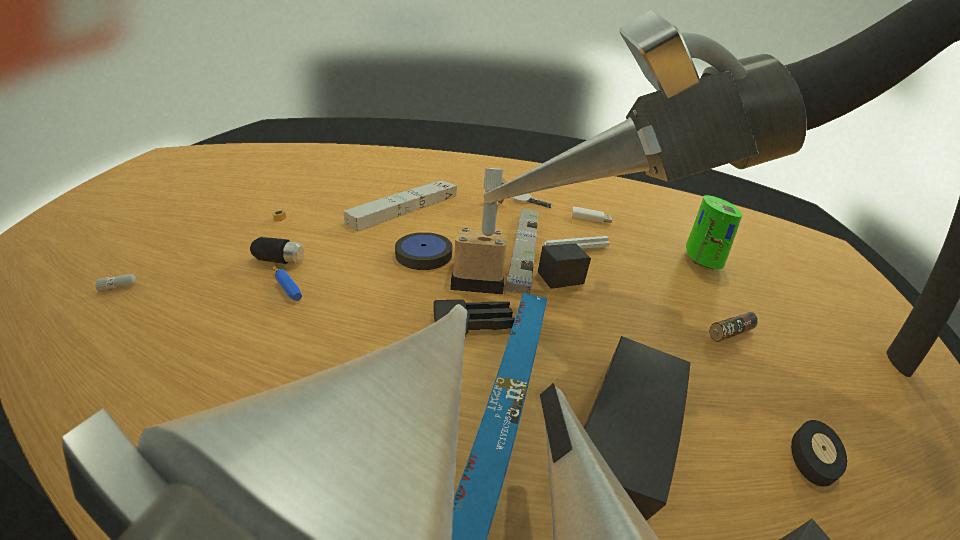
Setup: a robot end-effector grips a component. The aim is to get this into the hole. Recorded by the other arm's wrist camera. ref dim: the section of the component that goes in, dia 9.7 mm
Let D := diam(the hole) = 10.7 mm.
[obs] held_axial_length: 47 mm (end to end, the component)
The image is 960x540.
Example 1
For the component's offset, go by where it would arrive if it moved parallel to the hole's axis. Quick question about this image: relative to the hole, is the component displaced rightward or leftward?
It's displaced rightward.
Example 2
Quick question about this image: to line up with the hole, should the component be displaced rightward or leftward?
It should be displaced leftward.
